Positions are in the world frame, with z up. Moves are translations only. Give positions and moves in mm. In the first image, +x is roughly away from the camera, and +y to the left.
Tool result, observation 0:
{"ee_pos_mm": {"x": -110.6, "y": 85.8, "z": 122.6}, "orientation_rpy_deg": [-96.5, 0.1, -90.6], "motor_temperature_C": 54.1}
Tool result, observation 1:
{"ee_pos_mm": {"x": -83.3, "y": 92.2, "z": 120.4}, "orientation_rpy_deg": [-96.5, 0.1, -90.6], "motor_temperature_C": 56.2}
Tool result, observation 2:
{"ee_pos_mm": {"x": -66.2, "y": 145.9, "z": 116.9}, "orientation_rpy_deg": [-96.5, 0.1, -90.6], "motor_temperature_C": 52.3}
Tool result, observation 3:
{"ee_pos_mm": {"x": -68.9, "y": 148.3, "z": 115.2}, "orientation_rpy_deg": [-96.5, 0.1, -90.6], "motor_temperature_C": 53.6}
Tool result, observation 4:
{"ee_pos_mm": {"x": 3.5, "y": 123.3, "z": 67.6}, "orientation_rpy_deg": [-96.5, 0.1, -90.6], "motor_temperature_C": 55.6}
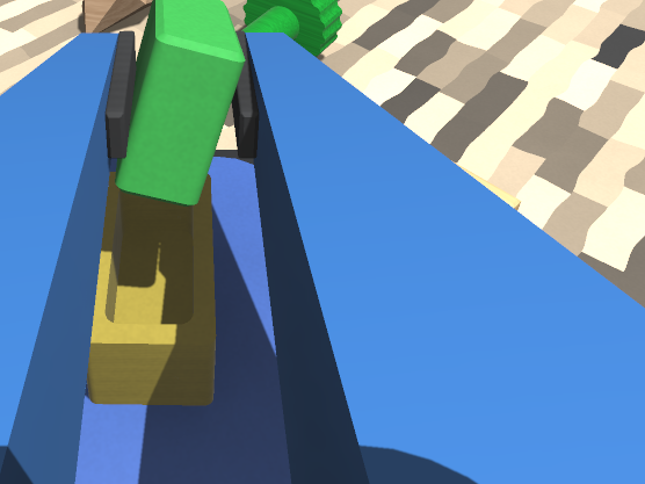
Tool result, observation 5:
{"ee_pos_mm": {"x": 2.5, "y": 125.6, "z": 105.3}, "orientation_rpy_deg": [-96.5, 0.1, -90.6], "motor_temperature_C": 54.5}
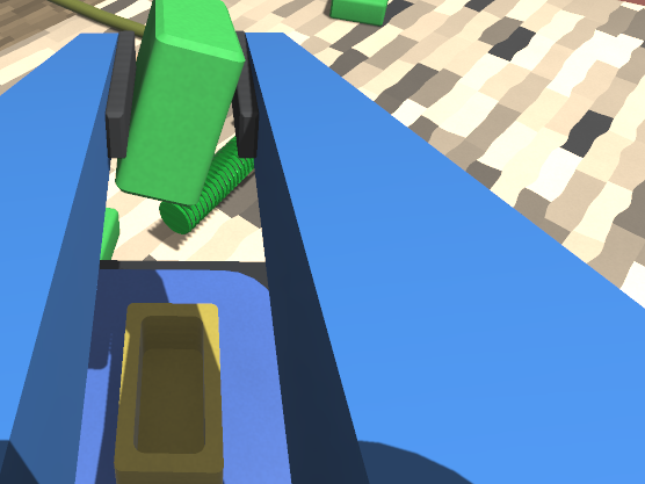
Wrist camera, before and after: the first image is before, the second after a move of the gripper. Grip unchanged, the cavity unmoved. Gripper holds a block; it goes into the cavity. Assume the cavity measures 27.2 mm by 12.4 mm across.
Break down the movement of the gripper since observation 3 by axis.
{"x": 71.4, "y": -22.7, "z": -9.9}
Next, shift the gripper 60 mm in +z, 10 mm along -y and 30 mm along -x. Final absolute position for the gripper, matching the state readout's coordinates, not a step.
{"x": -27.5, "y": 115.6, "z": 165.3}
